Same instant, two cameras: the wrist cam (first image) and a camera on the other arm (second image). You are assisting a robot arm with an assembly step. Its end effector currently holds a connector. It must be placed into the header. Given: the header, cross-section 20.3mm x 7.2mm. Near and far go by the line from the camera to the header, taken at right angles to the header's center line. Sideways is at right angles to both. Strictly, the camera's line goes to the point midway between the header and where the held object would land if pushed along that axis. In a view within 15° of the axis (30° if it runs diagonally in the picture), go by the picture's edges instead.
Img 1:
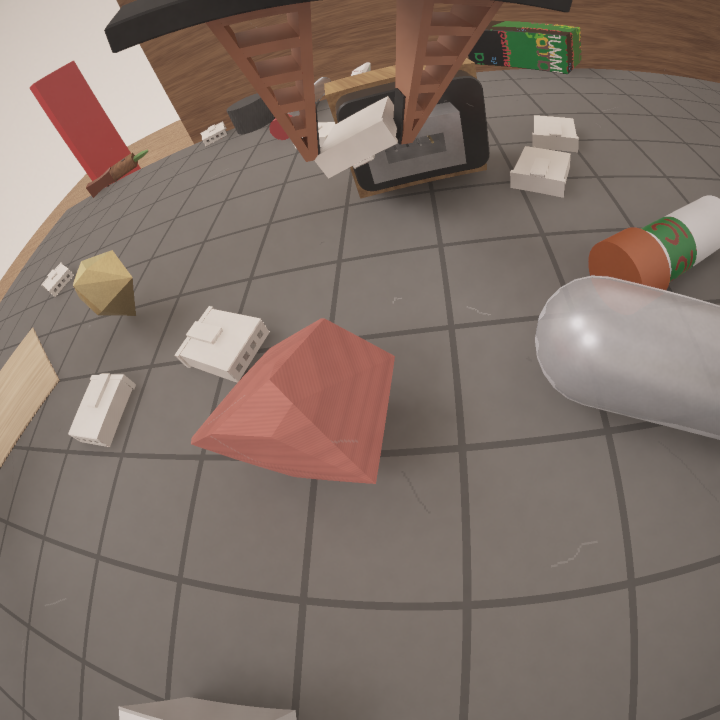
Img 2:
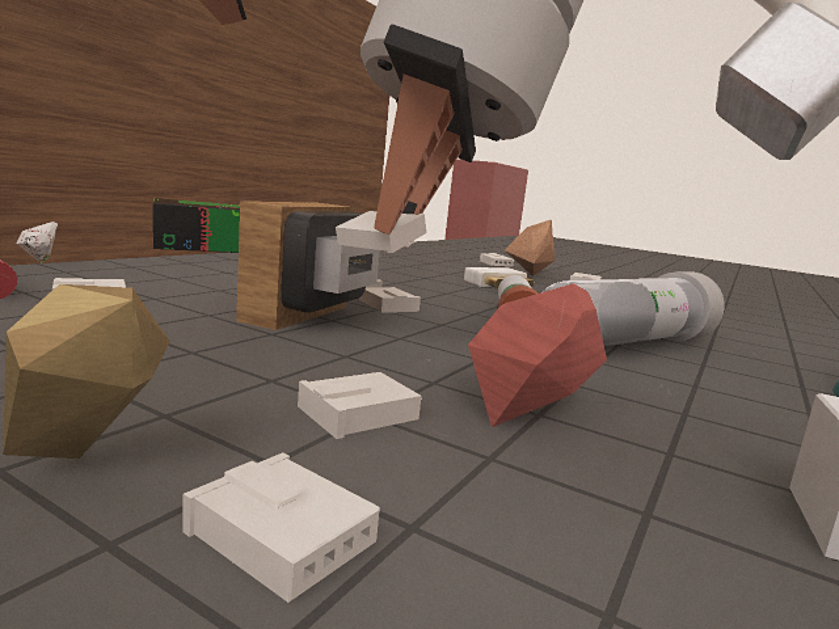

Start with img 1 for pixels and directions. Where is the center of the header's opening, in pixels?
(415, 147)
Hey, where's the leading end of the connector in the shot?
(366, 119)
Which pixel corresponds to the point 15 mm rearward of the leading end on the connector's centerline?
(359, 135)
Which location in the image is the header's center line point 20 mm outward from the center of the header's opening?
(429, 174)
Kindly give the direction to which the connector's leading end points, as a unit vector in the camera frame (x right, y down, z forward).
[0.14, -0.81, 0.57]
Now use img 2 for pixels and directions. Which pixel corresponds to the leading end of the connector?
(353, 227)
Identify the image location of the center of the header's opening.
(360, 263)
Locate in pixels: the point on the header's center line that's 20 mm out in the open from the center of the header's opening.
(405, 271)
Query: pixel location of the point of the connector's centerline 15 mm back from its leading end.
(385, 230)
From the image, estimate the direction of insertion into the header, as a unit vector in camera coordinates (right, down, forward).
[-0.92, -0.18, 0.35]
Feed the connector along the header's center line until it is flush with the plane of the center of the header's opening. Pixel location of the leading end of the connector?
(347, 226)
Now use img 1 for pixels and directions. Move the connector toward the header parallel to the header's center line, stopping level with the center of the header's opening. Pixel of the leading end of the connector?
(365, 116)
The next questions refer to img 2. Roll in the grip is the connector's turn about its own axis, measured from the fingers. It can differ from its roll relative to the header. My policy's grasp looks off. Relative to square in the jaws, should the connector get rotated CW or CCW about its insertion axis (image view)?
CW
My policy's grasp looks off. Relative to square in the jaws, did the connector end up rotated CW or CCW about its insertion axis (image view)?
CCW
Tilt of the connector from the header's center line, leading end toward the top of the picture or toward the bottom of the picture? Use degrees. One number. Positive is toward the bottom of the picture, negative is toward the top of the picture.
1
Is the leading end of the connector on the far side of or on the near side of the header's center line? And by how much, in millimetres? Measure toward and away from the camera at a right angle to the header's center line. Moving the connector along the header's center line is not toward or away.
15.2 mm to the near side
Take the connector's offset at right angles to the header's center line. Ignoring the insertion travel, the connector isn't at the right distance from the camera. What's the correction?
Move it farther from the camera.
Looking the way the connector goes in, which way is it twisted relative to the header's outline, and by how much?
Counterclockwise, 18°
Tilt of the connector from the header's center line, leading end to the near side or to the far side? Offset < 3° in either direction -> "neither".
far side
